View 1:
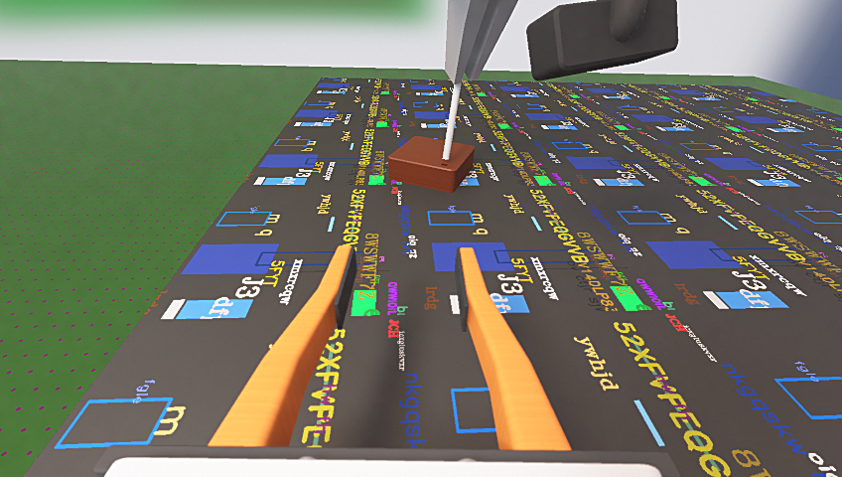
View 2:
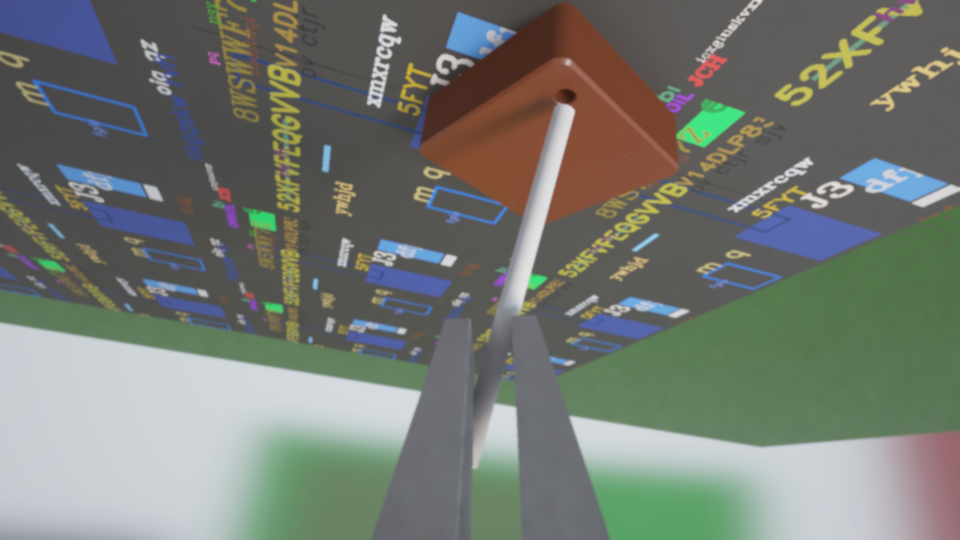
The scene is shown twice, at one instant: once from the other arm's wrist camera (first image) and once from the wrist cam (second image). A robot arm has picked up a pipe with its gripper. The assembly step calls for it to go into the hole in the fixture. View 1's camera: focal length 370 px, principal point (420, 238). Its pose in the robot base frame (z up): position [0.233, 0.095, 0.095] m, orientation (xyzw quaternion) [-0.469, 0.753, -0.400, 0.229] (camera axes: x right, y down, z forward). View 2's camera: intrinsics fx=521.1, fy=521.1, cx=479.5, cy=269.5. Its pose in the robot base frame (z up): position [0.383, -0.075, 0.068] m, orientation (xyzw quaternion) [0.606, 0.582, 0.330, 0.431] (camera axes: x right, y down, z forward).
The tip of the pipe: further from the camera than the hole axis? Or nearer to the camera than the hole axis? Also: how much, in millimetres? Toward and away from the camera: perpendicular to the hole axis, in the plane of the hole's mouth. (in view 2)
1 mm nearer
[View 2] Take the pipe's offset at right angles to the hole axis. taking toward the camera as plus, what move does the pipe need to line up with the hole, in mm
-1 mm
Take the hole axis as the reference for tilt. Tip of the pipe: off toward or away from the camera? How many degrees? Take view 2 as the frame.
Toward, 9°
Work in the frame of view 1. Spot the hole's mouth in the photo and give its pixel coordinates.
(444, 164)
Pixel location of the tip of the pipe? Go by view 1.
(445, 158)
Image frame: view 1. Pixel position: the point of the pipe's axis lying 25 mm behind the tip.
(450, 130)
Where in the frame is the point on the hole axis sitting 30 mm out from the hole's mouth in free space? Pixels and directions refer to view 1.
(447, 132)
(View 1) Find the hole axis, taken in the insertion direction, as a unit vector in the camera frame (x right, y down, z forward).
[-0.03, 0.82, 0.58]
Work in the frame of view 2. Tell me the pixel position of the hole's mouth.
(564, 97)
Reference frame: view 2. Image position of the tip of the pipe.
(564, 110)
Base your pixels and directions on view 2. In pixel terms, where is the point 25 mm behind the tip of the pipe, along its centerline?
(543, 186)
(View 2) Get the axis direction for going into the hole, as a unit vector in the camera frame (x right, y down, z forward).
[0.10, -0.91, 0.41]
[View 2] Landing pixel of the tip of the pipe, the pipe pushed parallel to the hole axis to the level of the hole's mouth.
(564, 95)
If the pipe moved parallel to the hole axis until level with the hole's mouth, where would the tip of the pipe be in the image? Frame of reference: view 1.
(445, 164)
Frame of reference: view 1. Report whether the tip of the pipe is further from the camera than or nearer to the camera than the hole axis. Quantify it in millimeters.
1 mm nearer
